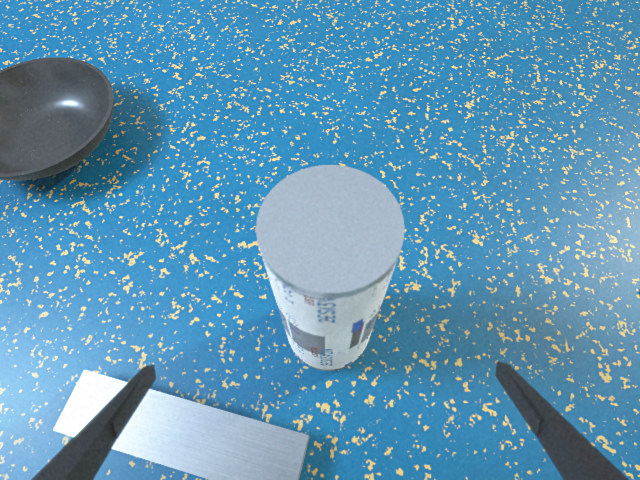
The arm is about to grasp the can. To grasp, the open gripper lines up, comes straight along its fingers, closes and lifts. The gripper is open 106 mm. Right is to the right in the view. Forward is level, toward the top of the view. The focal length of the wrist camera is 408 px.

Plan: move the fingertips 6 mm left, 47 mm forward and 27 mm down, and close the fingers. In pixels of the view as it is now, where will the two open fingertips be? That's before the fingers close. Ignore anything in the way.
(185, 268) and (435, 265)

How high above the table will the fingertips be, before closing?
102 mm

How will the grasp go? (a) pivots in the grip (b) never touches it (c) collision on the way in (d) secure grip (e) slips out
d
